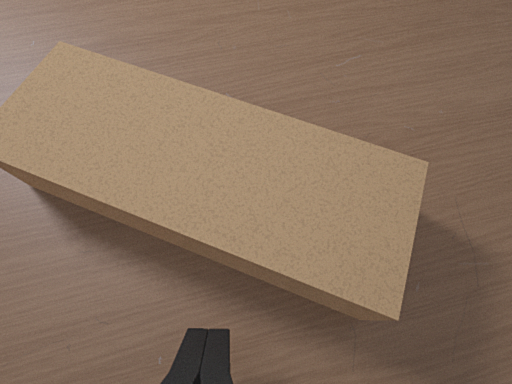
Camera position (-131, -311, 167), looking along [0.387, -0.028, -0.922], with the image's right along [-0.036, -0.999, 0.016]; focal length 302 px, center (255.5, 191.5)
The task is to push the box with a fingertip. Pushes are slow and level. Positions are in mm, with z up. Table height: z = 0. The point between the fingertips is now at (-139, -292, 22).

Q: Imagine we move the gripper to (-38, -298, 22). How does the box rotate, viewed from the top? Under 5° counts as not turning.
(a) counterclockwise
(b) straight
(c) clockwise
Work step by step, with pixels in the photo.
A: The push goes from (208, 340) to (222, 138).
In the photo, it goes mostly up.
The center of mass is at (203, 174).
The push's line passes right of the center of mass.
Pushing up, right of the center of mass, turns it counterclockwise.
Answer: a

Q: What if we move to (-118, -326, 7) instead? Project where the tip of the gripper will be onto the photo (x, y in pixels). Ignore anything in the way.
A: (279, 289)
